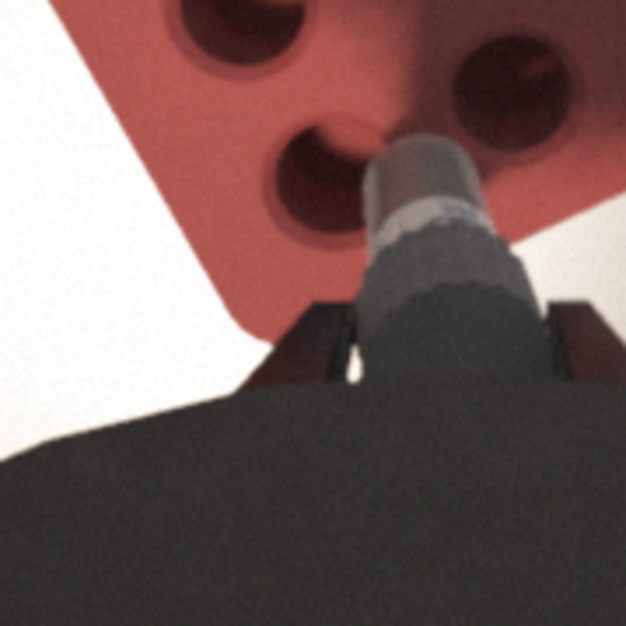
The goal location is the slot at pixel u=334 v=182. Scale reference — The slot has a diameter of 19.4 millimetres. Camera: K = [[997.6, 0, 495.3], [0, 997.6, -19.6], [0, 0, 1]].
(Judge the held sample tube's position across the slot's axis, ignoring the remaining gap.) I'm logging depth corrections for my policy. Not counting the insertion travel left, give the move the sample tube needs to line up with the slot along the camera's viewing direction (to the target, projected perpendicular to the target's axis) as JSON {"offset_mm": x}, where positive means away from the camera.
{"offset_mm": 3}
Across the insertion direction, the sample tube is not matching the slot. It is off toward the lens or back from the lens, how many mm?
Toward the lens, 3 mm.
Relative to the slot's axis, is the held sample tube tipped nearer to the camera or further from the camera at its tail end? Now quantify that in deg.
Further, 2°
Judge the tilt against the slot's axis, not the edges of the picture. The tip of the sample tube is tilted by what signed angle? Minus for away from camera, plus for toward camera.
+2°
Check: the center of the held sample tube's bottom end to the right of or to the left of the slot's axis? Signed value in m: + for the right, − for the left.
0.013
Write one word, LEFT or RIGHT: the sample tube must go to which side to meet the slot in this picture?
LEFT
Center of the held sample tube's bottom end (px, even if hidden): (420, 183)
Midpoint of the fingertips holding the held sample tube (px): (451, 318)
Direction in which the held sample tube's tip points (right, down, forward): [-0.16, -0.23, 0.96]
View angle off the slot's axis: 22°
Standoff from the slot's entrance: 0.003 m
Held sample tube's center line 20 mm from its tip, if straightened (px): (419, 238)
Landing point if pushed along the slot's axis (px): (420, 175)
